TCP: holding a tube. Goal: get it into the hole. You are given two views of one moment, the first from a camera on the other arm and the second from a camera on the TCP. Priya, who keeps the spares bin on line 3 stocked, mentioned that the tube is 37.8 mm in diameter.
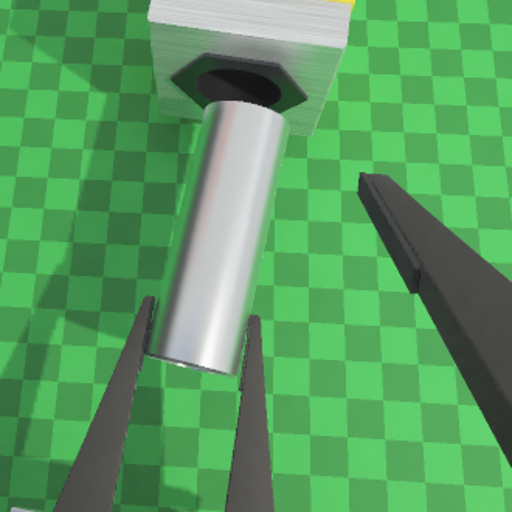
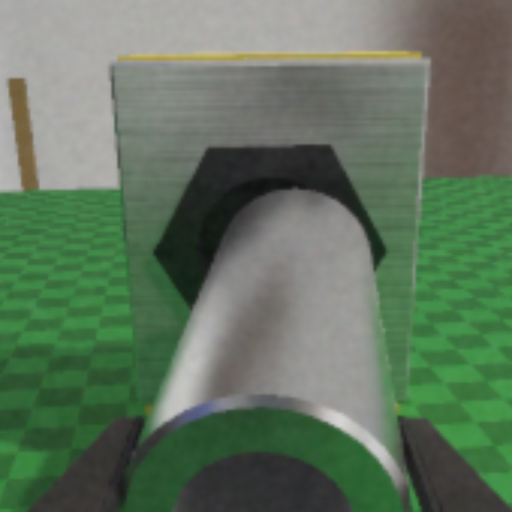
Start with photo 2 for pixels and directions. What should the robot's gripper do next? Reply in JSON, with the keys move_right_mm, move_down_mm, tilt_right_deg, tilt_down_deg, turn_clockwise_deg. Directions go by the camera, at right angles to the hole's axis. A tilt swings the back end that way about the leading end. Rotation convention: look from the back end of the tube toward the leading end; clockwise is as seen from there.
{"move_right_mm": -6.0, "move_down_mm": 0.0, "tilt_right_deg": 4, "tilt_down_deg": -3, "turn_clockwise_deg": 0}
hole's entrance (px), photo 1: (238, 89)
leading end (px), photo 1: (247, 119)
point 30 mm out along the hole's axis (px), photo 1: (227, 152)
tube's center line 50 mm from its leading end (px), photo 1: (221, 228)
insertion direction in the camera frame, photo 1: [0.18, -0.92, 0.35]
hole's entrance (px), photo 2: (270, 252)
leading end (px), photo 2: (294, 265)
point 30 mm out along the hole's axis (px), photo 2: (270, 284)
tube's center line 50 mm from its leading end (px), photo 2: (285, 347)
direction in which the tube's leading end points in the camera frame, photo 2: [0.06, -0.45, 0.89]
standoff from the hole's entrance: 13.3 mm
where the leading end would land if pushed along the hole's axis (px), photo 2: (293, 252)
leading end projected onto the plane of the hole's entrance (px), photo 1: (251, 92)
